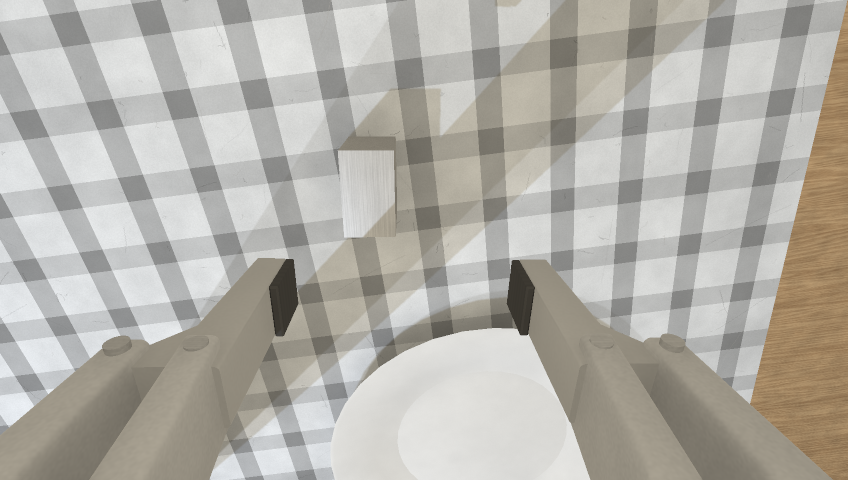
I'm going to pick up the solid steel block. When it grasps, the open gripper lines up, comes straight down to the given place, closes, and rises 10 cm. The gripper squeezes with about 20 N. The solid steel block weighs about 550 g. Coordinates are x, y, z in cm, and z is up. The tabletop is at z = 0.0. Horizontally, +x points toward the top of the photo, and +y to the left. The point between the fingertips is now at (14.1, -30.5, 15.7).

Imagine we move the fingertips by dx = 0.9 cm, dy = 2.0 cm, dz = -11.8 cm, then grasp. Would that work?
Yes.

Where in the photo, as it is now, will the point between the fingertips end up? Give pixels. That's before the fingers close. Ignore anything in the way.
(368, 167)

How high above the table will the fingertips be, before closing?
3.9 cm

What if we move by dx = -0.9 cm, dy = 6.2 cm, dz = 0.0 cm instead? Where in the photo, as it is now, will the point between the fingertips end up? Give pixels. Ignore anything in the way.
(207, 309)

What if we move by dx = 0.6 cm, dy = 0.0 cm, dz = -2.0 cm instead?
(403, 240)

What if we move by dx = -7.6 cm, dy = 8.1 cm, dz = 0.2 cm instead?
(188, 470)

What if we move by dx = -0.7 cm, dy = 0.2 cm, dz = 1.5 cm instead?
(396, 329)

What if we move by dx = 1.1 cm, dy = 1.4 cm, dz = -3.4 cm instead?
(367, 214)

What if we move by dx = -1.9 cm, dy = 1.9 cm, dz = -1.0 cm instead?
(351, 316)

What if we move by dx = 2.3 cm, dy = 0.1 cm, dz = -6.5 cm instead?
(400, 162)

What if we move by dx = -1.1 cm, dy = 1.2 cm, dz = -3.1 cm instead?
(373, 268)
